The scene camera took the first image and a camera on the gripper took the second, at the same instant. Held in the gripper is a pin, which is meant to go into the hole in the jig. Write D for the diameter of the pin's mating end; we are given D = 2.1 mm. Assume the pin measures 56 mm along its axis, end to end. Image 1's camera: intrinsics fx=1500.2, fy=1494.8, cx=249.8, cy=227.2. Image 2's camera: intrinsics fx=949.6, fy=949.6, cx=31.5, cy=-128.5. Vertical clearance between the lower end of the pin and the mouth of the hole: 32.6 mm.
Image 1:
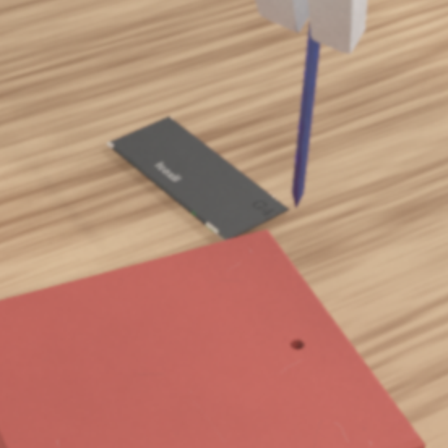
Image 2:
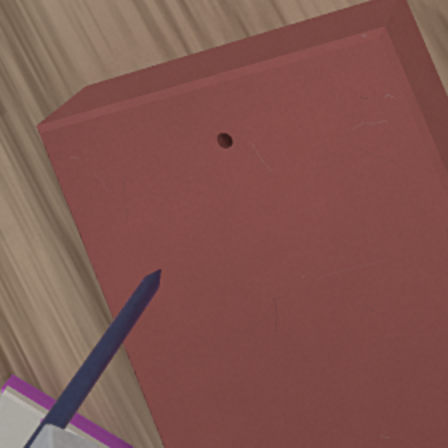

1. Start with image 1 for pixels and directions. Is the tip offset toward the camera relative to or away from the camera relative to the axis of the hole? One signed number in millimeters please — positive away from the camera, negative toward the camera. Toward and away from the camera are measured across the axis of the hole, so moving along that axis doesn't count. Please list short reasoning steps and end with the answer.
Image 1: tip at [296, 207], hole at [297, 344]
Image 2: tip at [160, 270], hole at [224, 141]
Let g be the gap along the axis, d the offset away from image 1's camera, and s the offset to the right in image 1
s ≈ -2.8 mm
In image 1 it looks 22.0 mm out along the axis: 0.72 g + 0.7 d + 0.01 s = 22.0
In image 2 it looks 2.9 mm across the axis (right is positive): -0.91 d - 0.42 s = 2.9
Solving: g = 32.4 mm, d = -1.9 mm
So: -1.9
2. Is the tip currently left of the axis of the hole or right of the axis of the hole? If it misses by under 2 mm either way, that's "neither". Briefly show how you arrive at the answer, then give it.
Tip at [296, 207], hole at [297, 344]
Gap along the axis ≈ 32.6 mm
Pushed straight in, it lands at [280, 350]
Its miss has a component of 15.8 px left
Scale that way ≈ 5.68 px/mm
Offset = 15.8 / 5.68 = 2.8 mm
So: left
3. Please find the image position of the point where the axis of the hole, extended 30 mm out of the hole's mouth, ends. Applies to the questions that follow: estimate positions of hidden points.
[312, 214]
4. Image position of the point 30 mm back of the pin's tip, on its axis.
[312, 52]
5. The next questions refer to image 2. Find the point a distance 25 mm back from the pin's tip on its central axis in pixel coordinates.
[71, 398]
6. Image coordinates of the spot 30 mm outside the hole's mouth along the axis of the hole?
[155, 233]
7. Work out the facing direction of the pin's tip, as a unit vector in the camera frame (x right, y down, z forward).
[0.46, -0.13, 0.88]
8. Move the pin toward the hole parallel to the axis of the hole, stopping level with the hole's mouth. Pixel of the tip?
[234, 162]
